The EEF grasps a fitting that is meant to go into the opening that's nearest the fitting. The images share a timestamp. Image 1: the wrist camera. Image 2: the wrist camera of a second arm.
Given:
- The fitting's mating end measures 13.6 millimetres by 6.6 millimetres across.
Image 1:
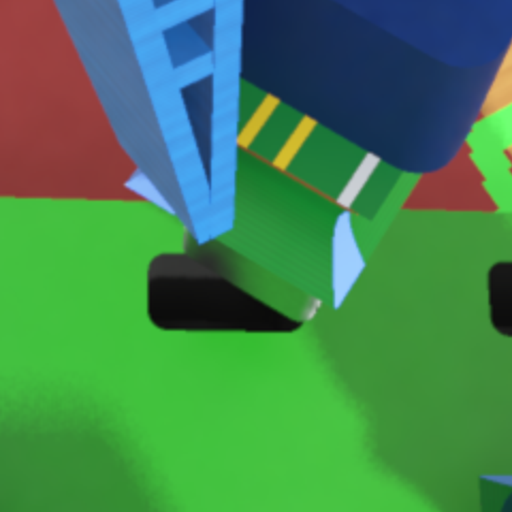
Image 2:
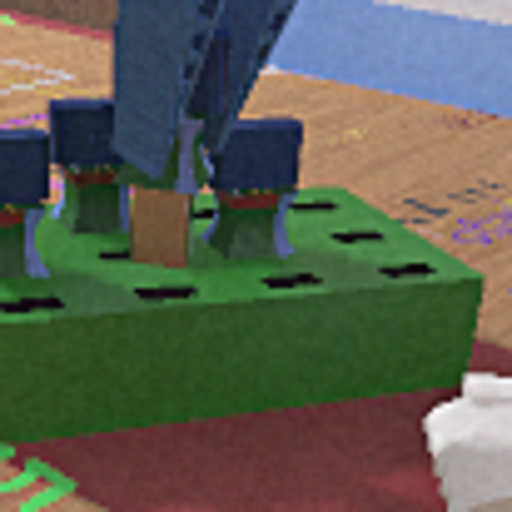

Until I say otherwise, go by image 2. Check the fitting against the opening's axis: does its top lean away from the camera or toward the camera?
toward

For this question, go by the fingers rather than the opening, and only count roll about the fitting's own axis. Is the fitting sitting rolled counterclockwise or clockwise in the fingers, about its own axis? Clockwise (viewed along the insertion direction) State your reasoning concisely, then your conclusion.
Across its tip, its midline runs from (131, 256) to (186, 264)
Square in the fingers, that would run from (137, 252) to (181, 269)
So it's rolled about 27° counterclockwise
So: counterclockwise

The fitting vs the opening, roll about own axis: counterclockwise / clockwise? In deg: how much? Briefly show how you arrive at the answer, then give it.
Across its tip, its midline runs from (131, 256) to (186, 264)
Matched to the opening, that would run from (132, 263) to (185, 258)
So it's rolled about 32° clockwise
So: clockwise, 32 degrees

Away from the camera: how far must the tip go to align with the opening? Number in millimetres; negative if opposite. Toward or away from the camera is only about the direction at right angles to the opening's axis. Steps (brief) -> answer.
Image 2: tip at (159, 260), opening at (166, 292)
Image 1: tip at (259, 262), opening at (226, 292)
Let g be the gap along the axis, d the offset away from image 2's camera, and s the offset to the right in image 2
s ≈ -2.0 mm
In image 2 it looks 7.0 mm out along the axis: 0.94 g + 0.35 d = 7.0
In image 1 it looks 3.4 mm out along the axis: 0.36 g - 0.93 d + 0.09 s = 3.4
Solving: g = 7.8 mm, d = -0.8 mm
So: 0.8

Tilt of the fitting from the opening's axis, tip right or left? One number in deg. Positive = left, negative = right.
1

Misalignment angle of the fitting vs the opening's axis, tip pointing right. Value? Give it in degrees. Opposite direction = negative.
-1
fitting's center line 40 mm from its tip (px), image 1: (327, 26)
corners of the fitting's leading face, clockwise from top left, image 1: (216, 200), (337, 272), (303, 325), (180, 252)
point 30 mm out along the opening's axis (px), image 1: (265, 160)
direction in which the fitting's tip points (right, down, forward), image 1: [-0.16, 0.44, 0.88]
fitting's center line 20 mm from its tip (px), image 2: (164, 173)
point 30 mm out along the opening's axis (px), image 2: (171, 161)
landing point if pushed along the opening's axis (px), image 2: (158, 293)
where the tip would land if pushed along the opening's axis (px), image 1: (249, 292)
